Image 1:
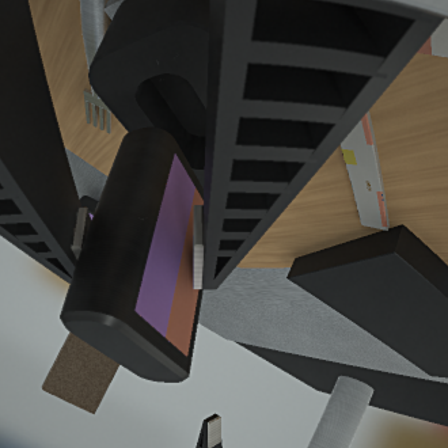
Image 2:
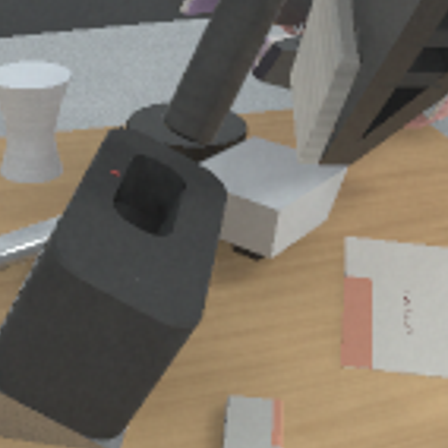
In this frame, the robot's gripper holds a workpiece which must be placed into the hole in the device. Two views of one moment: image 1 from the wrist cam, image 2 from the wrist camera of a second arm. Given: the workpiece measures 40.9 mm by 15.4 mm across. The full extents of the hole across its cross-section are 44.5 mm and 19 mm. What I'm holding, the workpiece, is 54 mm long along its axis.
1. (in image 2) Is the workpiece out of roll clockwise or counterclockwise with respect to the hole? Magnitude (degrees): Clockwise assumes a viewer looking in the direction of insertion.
clockwise, 2.6°
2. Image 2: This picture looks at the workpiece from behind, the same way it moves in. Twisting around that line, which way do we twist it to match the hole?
Counterclockwise.
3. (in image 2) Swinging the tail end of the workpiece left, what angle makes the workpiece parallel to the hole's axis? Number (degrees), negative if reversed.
-4.2
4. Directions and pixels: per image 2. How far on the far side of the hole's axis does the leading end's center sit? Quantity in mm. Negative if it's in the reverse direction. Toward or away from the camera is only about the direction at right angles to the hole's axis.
+3
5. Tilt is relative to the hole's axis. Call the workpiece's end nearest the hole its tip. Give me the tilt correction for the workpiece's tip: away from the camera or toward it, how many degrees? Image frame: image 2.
Away from the camera, 3.5°
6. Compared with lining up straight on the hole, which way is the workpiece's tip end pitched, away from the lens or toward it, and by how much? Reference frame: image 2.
Toward the lens, 3.5°
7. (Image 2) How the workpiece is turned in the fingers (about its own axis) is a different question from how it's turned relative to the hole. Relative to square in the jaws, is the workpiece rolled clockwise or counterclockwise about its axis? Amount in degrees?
counterclockwise, 23.5°
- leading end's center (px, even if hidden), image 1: [172, 177]
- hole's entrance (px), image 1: [185, 126]
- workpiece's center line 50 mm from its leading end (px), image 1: [133, 339]
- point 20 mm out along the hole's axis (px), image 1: [180, 168]
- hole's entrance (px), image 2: [151, 193]
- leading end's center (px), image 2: [193, 118]
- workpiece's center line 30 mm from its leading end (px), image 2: [238, 25]
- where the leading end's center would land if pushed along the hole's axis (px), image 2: [151, 188]
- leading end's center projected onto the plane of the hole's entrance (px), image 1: [180, 120]
